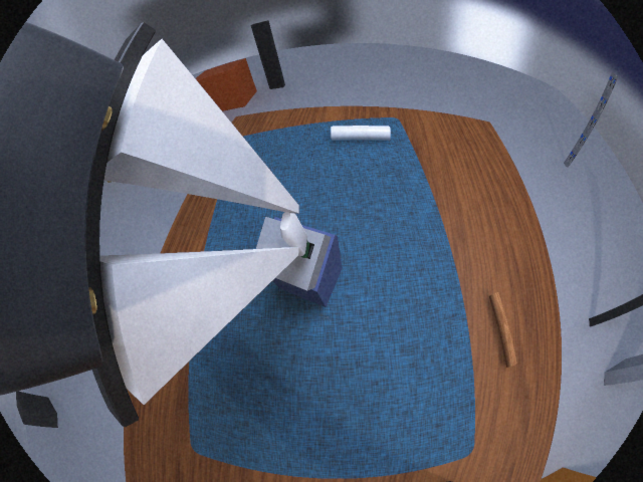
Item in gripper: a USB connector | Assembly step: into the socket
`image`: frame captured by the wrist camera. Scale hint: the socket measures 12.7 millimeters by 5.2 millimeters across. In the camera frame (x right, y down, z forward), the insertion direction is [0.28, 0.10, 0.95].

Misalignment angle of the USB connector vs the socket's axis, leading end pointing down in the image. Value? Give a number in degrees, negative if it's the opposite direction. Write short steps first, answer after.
Leading end at (305, 250)
30 mm back along its center line: (294, 234)
If it were straight, that would be at (289, 248)
The difference has a component of 15.1 px up in the image
At about 1.57 px/mm, that's 15.1 / 1.57 = 9.6 mm
Its tail end leans asin(9.6 / 30) = 19° that way, so its leading end points down in the image
Answer: 19
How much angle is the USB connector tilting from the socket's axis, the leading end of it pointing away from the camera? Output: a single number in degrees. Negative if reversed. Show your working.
Leading end at (305, 250)
30 mm back along its center line: (294, 234)
If it were straight, that would be at (289, 248)
The difference has a component of 2.4 px towards the camera
At about 1.43 px/mm, that's 2.4 / 1.43 = 1.7 mm
Its tail end leans asin(1.7 / 30) = 3° that way, so its leading end points away from the camera
Answer: 3
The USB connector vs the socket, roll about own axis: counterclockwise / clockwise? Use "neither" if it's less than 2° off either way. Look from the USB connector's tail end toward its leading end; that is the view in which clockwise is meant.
counterclockwise
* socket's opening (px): (309, 250)
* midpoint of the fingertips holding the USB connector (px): (296, 230)
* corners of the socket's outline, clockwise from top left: (308, 242), (314, 244), (310, 259), (304, 257)
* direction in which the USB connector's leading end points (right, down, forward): [0.18, 0.40, 0.90]
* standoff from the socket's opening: 8.2 mm
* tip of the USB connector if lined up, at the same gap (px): (305, 250)
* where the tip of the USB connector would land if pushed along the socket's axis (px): (309, 250)
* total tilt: 19°
